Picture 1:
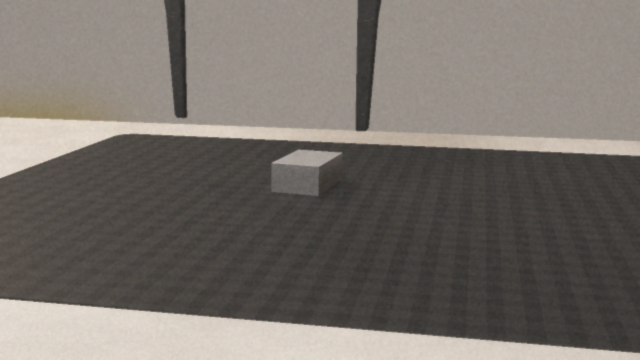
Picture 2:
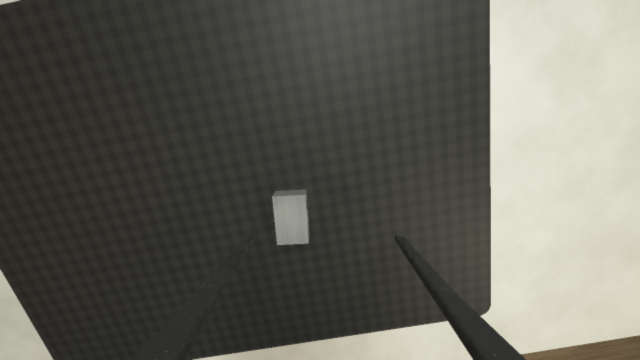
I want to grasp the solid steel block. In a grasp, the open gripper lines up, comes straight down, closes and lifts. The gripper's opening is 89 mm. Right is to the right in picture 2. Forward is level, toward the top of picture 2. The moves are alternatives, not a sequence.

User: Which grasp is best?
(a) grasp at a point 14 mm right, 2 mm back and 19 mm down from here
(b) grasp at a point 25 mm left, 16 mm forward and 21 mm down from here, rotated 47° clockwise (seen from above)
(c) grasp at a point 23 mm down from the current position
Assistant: (c)
